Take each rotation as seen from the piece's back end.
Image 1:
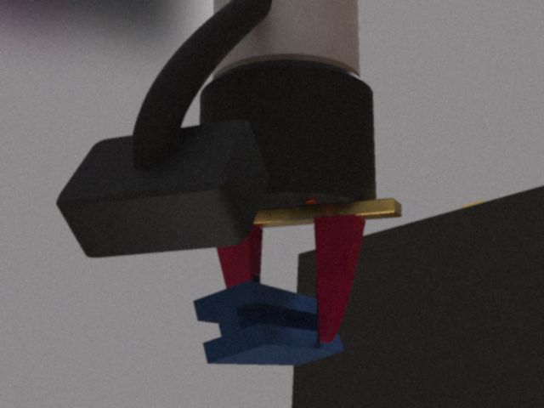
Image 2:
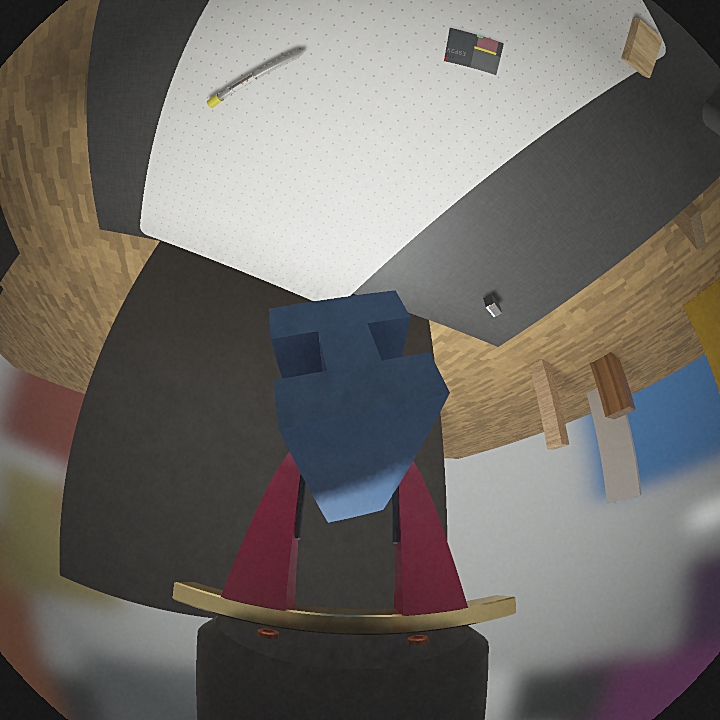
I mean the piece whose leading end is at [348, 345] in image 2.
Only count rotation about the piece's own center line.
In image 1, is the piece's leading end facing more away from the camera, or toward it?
Toward
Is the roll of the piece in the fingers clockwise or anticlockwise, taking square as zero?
Clockwise
